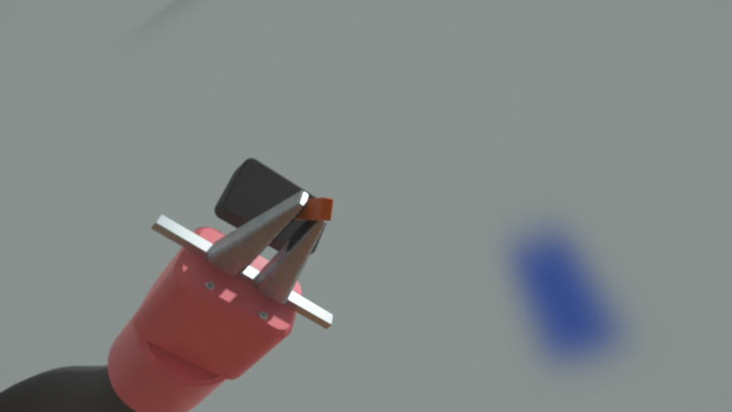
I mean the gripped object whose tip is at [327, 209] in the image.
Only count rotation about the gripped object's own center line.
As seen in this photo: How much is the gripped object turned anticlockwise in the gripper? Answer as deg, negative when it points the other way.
+25

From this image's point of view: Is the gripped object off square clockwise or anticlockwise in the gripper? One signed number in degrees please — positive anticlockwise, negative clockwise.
+25
